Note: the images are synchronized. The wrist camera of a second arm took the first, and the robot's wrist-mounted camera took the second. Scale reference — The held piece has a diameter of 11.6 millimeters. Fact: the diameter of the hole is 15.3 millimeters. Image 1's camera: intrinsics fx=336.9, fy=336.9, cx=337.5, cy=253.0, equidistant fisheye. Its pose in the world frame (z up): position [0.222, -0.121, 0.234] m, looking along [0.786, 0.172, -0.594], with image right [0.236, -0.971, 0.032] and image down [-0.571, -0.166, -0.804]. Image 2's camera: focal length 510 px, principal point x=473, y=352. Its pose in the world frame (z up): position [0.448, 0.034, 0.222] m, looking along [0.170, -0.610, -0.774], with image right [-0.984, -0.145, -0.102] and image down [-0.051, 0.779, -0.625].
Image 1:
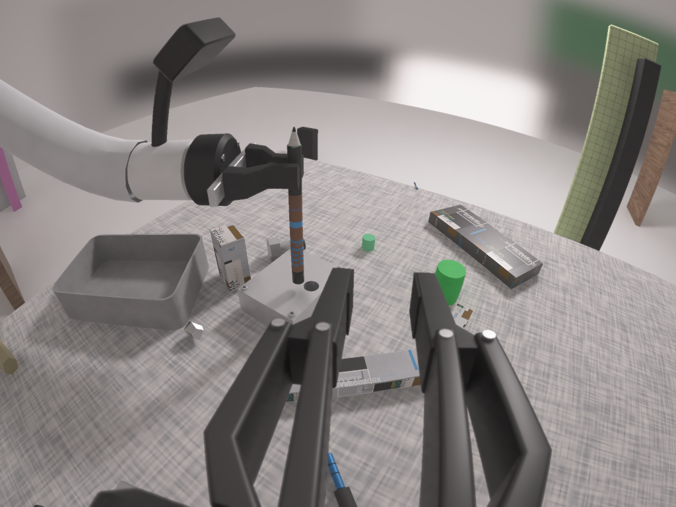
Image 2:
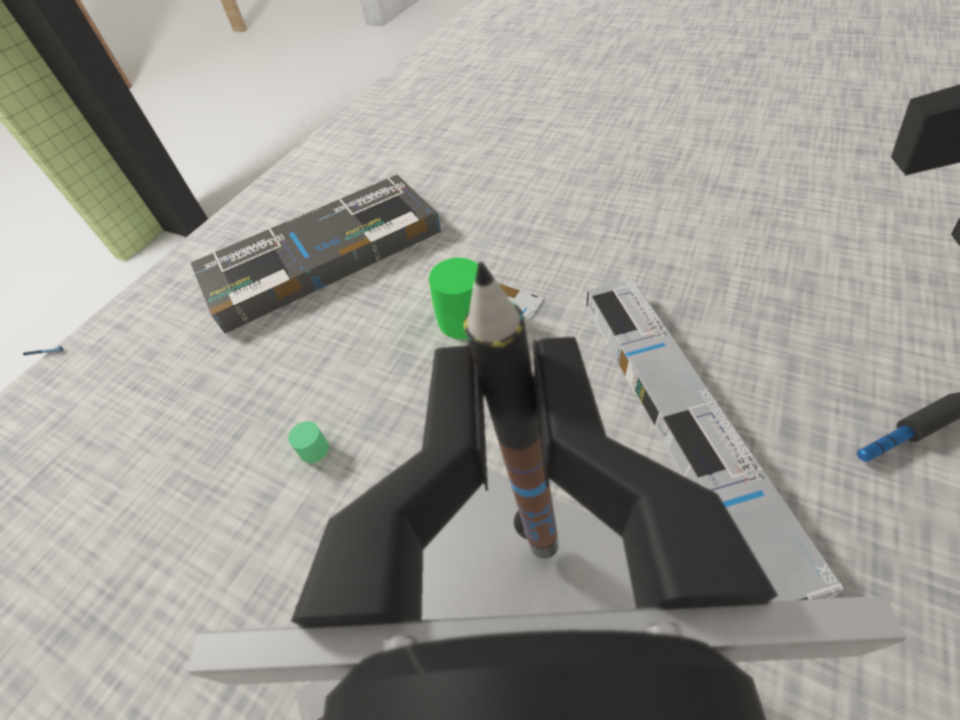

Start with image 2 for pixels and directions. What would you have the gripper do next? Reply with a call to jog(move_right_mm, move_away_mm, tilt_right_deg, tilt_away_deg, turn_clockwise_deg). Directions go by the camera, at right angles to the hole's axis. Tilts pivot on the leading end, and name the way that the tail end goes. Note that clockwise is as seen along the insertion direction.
jog(-4.8, 11.6, 4, 1, 0)
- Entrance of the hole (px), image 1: x=311, y=286
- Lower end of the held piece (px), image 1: x=298, y=281
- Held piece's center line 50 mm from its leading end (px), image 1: x=296, y=236
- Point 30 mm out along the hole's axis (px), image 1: x=310, y=262
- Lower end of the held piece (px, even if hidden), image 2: x=544, y=544
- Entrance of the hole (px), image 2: x=531, y=522
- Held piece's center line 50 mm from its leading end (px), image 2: x=532, y=493
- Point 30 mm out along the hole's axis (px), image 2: x=530, y=492
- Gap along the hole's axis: 8 mm
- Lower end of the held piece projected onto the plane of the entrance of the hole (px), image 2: x=544, y=550
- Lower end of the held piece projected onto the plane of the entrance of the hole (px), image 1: x=298, y=287

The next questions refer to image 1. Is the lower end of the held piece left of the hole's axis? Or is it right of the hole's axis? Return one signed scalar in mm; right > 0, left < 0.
-12

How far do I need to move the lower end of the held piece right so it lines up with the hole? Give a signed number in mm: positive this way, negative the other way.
+12
